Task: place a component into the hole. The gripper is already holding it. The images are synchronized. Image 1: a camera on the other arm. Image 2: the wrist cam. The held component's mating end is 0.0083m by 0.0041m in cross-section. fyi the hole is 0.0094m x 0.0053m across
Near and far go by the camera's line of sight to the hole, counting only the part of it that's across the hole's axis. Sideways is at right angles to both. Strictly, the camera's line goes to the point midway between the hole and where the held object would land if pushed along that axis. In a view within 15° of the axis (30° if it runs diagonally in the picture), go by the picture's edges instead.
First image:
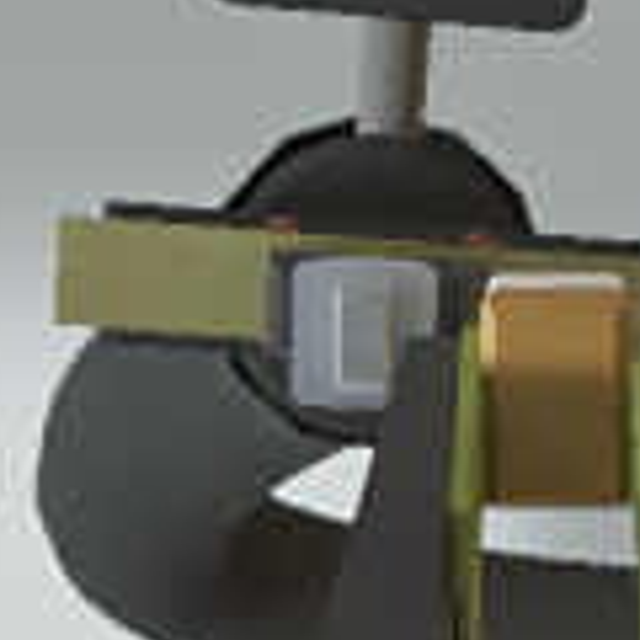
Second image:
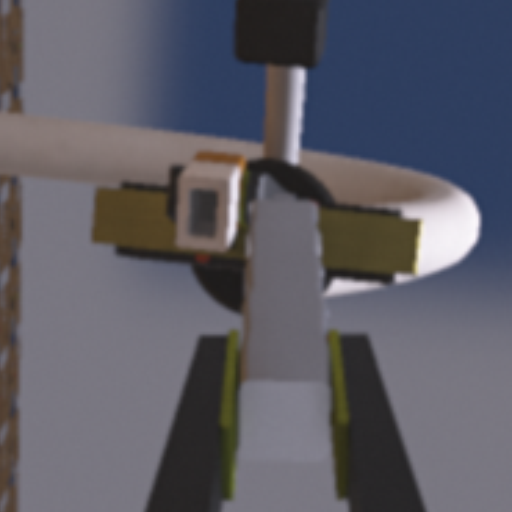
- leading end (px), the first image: [362, 341]
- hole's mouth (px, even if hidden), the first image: [556, 365]
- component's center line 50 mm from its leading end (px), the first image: [368, 319]
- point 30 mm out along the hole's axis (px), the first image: [556, 328]
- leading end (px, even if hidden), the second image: [282, 212]
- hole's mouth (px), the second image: [203, 213]
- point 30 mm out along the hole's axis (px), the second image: [177, 261]
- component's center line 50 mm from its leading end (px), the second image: [283, 320]
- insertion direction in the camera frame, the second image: [0.06, -0.40, 0.92]
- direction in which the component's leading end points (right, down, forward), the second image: [-0.02, -0.46, 0.89]
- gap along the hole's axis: 0.4 mm
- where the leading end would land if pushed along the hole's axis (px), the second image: [282, 211]
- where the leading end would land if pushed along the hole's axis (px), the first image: [361, 341]
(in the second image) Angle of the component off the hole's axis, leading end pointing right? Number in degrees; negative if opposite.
-6
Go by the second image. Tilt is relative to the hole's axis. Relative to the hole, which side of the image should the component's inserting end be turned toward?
Right
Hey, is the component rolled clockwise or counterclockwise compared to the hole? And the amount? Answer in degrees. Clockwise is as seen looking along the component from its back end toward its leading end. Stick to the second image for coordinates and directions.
counterclockwise, 3 deg
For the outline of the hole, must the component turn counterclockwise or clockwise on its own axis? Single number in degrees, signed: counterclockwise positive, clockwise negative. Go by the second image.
-3
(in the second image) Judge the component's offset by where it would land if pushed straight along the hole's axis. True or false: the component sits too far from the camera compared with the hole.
False
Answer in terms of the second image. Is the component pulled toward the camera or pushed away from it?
pulled
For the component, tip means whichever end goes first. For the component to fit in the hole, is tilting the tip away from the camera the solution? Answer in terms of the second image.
Yes
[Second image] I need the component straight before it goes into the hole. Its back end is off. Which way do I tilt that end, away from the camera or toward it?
Toward the camera.
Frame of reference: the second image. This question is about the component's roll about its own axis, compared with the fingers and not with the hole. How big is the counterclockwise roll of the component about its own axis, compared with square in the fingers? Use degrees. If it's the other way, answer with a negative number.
-2
